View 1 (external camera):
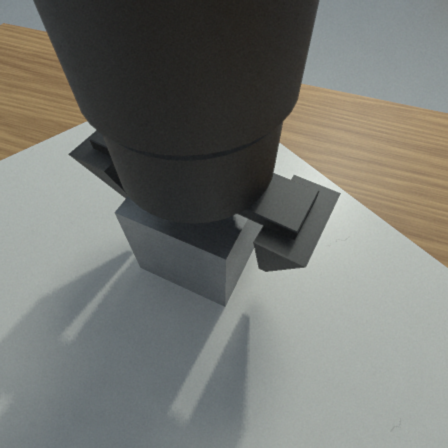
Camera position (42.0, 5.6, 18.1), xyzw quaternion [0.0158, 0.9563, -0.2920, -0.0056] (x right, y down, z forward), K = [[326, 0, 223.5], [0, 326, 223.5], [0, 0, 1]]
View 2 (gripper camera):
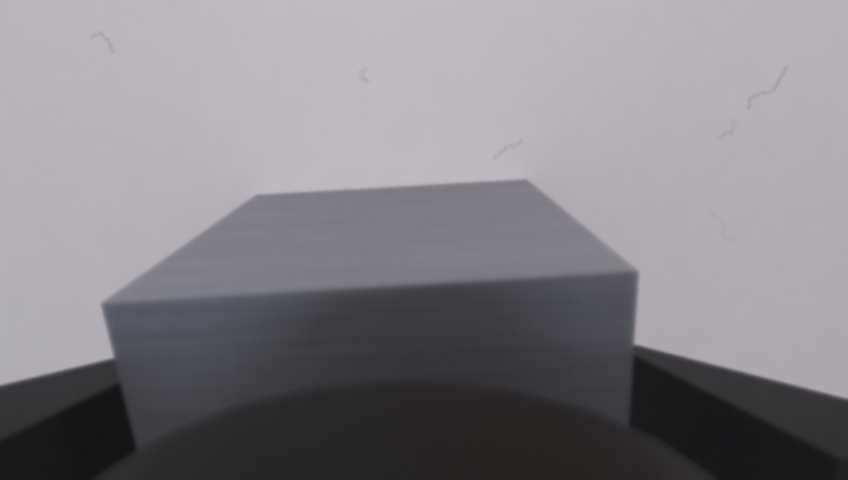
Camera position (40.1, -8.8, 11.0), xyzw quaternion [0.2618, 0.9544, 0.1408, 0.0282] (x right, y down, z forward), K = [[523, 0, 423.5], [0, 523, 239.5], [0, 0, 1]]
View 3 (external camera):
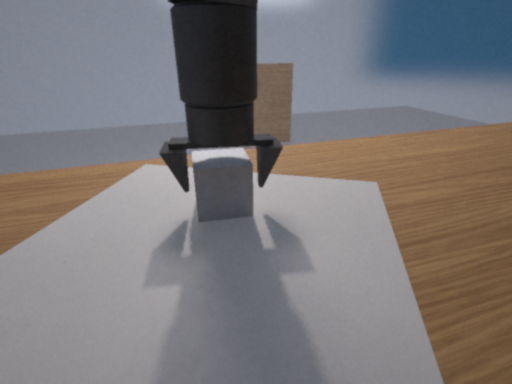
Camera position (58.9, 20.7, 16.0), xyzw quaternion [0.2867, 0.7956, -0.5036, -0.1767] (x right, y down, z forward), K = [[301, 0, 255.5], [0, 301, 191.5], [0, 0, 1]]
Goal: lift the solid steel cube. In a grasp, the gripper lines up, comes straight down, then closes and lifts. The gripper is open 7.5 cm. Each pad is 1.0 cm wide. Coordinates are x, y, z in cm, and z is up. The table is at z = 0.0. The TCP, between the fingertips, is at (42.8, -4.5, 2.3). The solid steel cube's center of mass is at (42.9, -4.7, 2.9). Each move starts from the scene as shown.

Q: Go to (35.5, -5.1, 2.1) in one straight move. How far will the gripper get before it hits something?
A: About 0.7 cm

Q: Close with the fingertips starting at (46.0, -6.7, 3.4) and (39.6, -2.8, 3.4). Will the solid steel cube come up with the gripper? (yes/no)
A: yes

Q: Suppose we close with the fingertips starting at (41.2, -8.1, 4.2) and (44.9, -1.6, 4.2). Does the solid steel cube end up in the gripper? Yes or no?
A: Yes
